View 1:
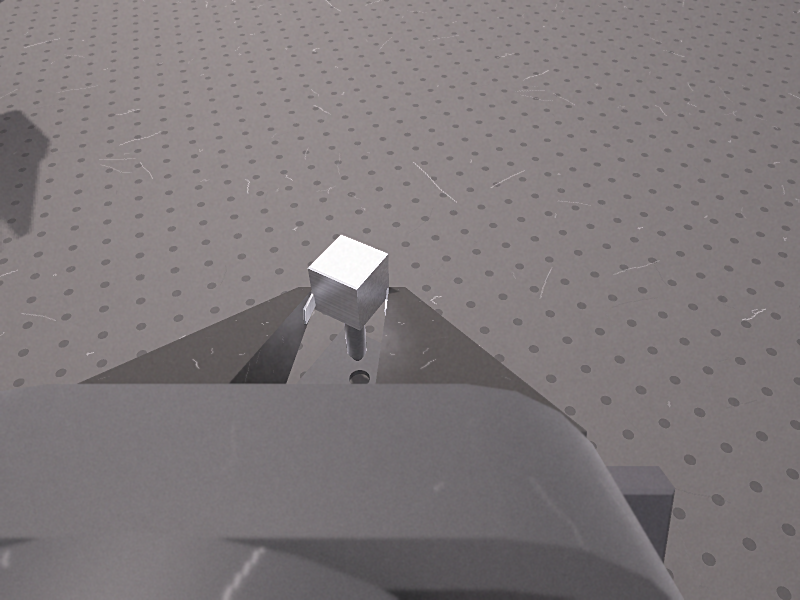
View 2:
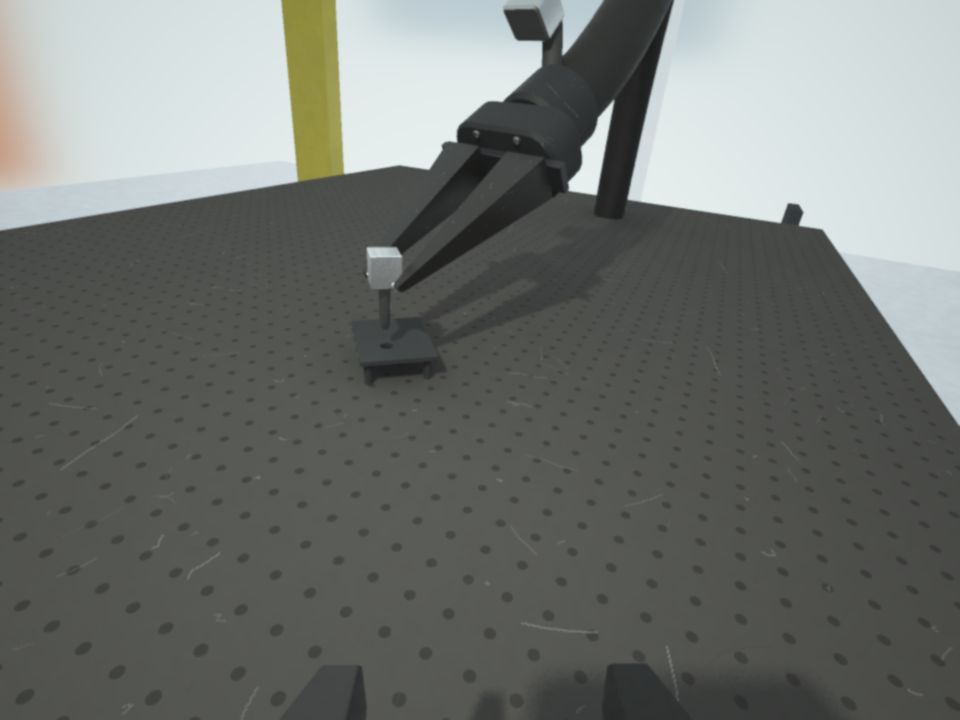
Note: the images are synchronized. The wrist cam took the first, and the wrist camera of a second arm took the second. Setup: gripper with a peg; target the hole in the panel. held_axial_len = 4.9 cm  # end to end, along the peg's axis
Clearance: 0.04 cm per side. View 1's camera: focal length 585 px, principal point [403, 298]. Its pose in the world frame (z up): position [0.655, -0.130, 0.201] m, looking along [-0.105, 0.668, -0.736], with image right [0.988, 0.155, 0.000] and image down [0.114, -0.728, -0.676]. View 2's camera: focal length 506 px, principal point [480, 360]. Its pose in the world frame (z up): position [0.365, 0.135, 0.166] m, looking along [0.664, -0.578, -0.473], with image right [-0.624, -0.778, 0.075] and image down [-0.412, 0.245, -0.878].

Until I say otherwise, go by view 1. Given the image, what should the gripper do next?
Shift the peg 0.8 mm toward the viewer. Then push it straight in.
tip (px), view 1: [357, 357]
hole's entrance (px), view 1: [359, 378]
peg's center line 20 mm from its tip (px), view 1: [354, 321]
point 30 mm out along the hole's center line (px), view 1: [354, 327]
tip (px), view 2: [385, 328]
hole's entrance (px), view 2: [386, 345]
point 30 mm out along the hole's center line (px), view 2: [385, 301]
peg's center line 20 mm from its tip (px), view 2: [384, 298]
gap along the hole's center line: 12.2 mm
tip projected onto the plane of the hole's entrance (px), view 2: [385, 346]
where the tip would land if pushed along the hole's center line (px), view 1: [359, 376]
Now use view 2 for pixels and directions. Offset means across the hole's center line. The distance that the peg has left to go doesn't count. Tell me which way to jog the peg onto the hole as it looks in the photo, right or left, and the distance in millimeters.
Right, 0.6 millimeters
